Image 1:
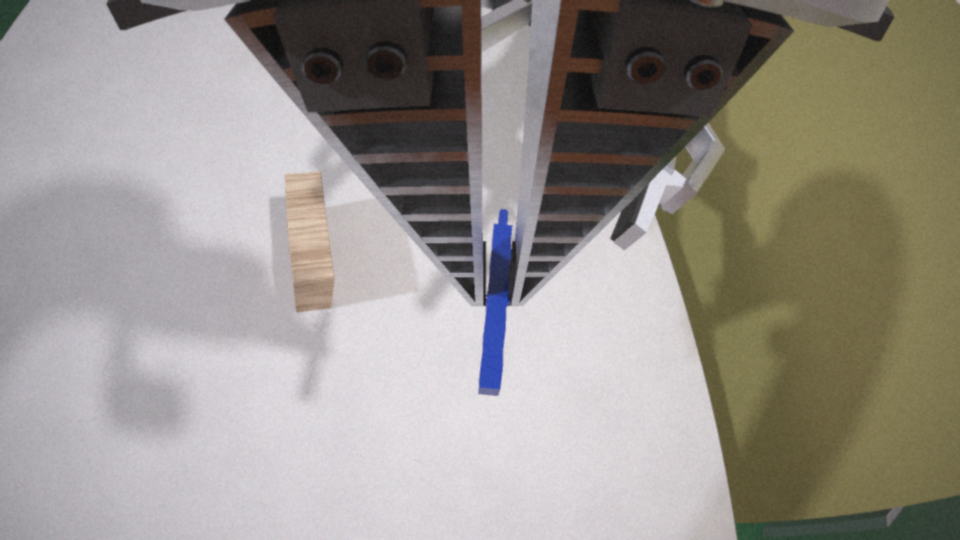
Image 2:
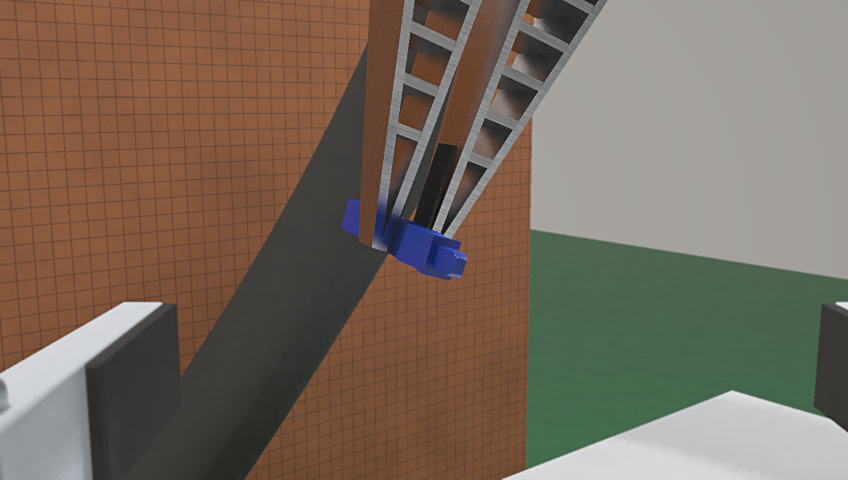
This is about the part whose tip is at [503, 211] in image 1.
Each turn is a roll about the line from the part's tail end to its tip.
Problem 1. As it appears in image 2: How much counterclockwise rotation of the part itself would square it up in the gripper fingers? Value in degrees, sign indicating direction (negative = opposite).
-3.3
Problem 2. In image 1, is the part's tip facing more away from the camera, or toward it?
away
